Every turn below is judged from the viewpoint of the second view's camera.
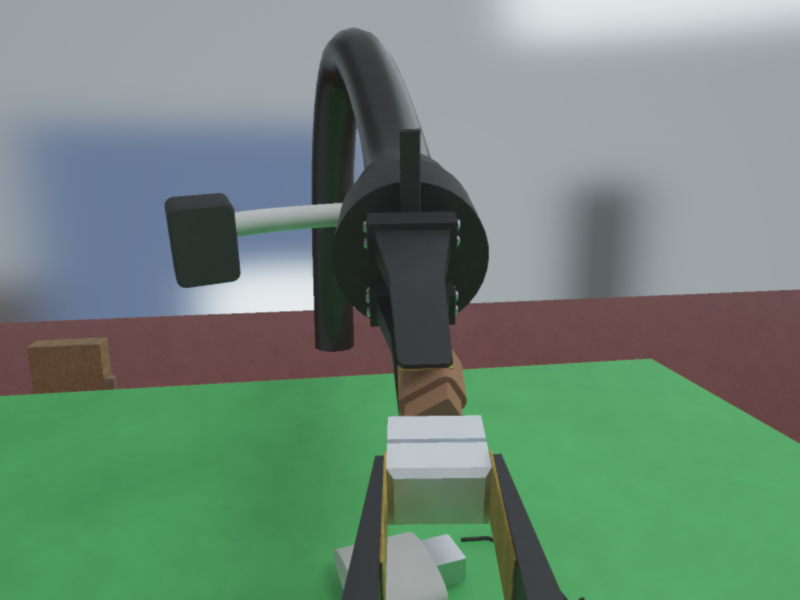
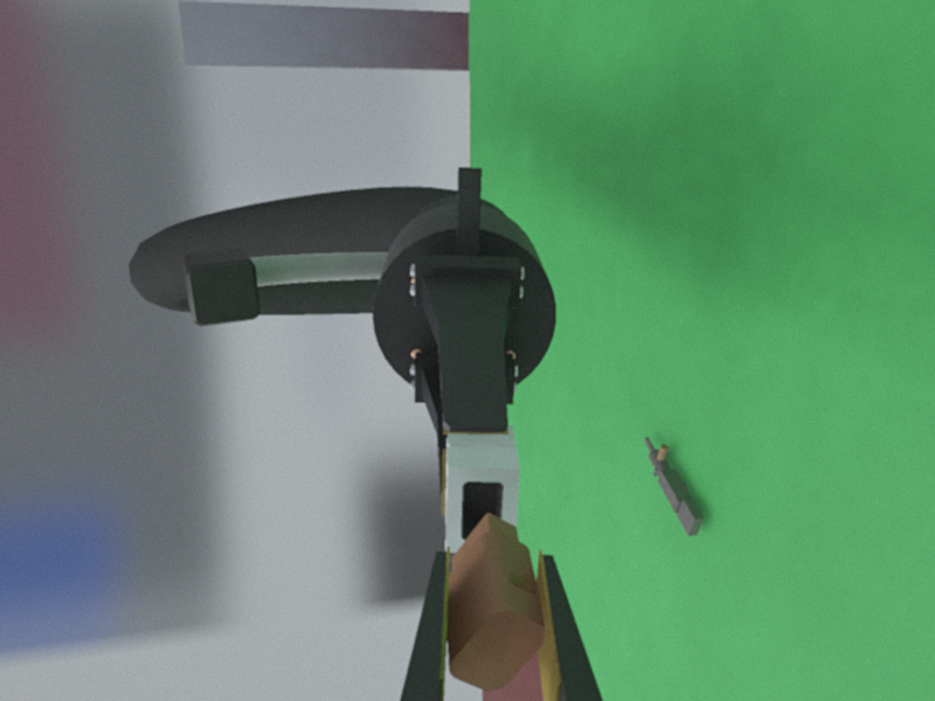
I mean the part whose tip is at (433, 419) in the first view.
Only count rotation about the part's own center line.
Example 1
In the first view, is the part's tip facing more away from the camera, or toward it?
Toward
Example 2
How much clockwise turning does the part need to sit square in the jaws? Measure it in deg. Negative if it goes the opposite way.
-31.6
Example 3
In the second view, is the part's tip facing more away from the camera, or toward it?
Away
